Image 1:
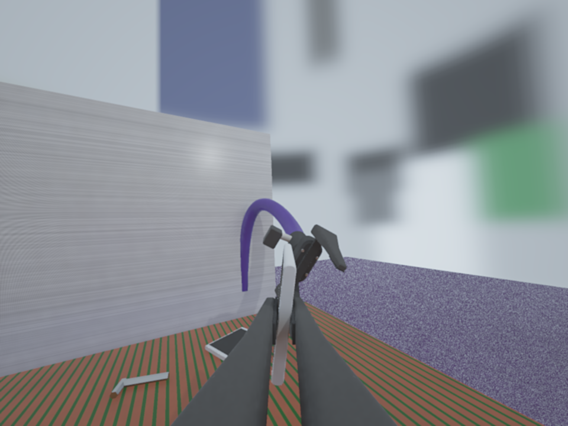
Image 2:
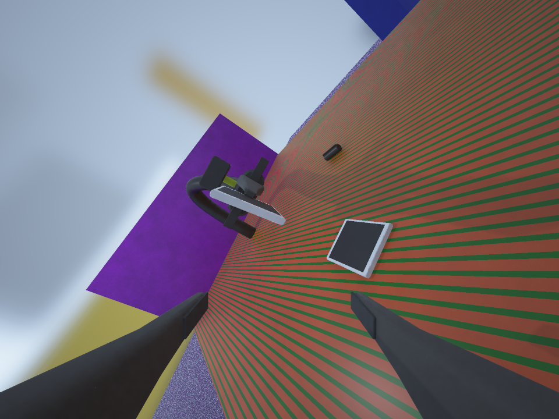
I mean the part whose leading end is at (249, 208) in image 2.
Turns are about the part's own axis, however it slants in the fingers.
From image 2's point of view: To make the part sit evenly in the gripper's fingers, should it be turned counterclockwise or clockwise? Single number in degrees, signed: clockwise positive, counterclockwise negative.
6
